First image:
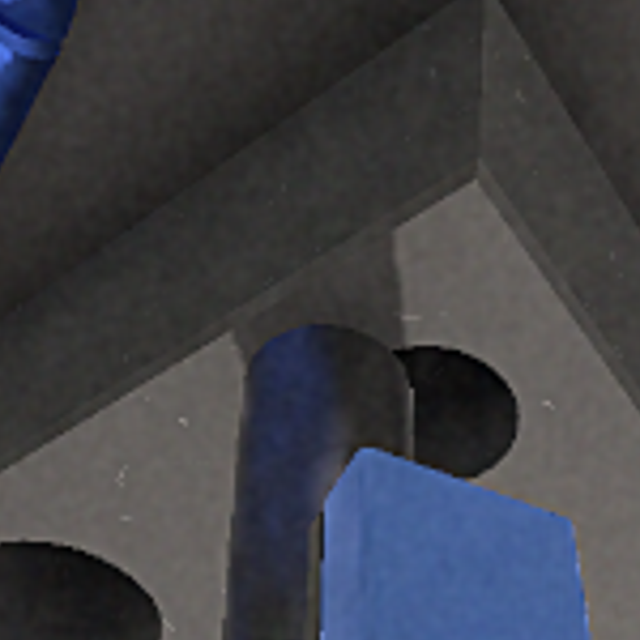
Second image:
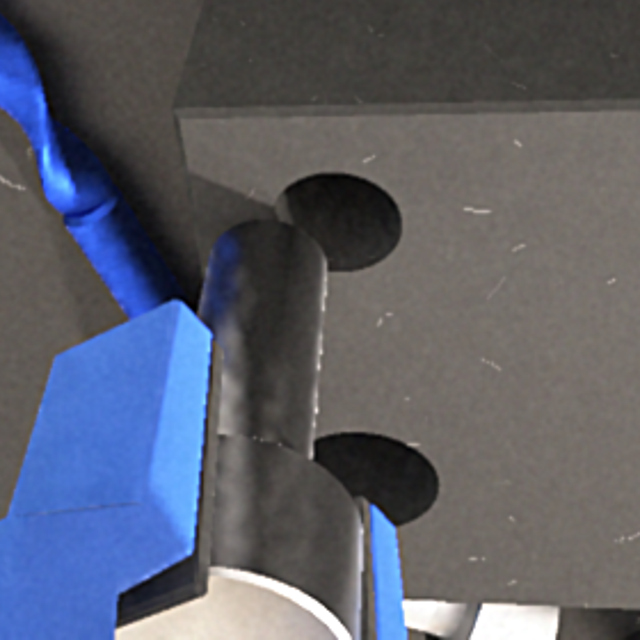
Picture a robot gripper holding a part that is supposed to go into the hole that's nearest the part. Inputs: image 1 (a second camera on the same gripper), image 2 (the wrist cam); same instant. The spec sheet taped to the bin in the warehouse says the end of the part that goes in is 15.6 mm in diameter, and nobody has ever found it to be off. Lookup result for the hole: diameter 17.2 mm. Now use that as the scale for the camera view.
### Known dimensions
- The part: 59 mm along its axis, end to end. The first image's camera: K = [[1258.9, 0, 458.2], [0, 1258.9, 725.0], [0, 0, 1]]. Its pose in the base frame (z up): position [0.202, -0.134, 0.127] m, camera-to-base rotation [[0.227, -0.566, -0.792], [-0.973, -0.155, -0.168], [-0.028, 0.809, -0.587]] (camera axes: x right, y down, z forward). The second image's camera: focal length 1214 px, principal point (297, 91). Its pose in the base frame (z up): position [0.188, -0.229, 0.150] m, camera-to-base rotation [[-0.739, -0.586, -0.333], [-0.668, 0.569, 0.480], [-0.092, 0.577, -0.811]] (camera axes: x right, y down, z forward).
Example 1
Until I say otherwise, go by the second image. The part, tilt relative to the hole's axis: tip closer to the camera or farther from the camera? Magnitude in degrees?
farther, 4.6°

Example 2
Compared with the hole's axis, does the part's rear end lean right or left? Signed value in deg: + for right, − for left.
0.7

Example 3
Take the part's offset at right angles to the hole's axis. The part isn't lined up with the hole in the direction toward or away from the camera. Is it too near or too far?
Too far

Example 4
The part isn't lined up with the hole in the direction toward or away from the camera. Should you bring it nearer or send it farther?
Nearer
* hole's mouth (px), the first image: (430, 419)
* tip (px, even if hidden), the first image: (327, 382)
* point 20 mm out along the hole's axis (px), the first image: (421, 572)
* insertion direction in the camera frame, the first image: [0.03, -0.81, 0.59]
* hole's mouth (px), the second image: (336, 223)
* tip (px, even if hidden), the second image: (269, 257)
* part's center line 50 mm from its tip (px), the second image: (222, 579)
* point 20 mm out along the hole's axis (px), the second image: (324, 338)
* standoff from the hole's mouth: 0.1 cm
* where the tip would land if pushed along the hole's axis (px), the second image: (269, 254)
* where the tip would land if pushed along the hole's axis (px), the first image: (327, 378)
